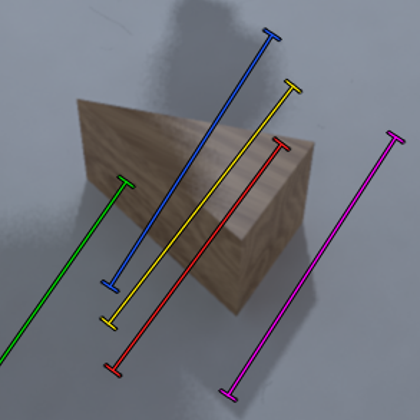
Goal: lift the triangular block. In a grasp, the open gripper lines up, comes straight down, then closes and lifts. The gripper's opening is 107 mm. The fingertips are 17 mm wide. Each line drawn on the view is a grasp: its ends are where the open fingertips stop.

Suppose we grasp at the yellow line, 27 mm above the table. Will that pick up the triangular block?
Yes
